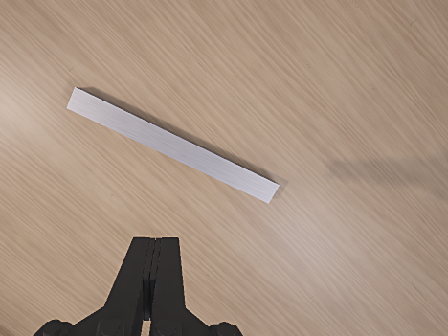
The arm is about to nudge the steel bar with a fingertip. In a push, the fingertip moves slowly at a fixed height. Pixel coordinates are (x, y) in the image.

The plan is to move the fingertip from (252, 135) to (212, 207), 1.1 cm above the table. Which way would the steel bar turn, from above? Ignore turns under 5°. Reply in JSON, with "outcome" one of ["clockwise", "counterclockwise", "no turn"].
{"outcome": "clockwise"}

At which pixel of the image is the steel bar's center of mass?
(175, 146)

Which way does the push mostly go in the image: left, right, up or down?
down
